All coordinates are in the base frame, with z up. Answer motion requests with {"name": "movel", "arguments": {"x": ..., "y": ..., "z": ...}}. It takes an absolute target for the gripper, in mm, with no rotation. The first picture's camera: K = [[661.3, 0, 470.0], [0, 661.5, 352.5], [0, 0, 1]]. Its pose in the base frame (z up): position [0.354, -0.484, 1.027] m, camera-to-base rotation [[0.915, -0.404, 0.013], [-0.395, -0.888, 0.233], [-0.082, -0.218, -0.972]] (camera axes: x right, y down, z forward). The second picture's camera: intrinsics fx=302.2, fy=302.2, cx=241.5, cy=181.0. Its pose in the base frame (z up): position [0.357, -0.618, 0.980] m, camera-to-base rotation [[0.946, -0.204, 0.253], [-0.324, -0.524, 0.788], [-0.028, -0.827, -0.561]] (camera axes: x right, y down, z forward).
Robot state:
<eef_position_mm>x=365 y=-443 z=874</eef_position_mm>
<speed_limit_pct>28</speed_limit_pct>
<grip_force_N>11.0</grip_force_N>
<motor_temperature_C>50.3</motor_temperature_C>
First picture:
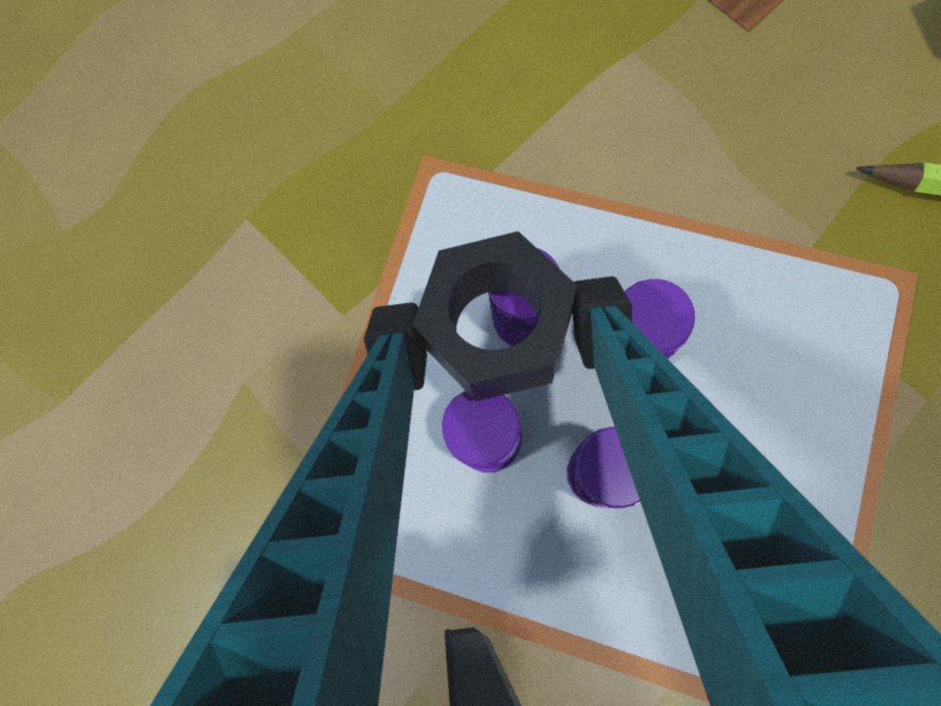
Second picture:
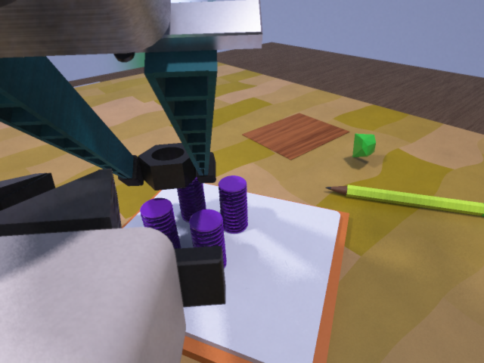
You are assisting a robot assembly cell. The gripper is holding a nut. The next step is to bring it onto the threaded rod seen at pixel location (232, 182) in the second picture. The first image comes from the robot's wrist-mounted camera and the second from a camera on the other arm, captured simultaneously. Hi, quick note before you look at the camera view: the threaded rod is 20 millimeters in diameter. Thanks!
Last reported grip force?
11.0 N
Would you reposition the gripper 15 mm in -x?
{"name": "movel", "arguments": {"x": 350, "y": -443, "z": 874}}
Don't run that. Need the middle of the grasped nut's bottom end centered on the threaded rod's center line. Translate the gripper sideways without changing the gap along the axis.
{"name": "movel", "arguments": {"x": 403, "y": -454, "z": 874}}
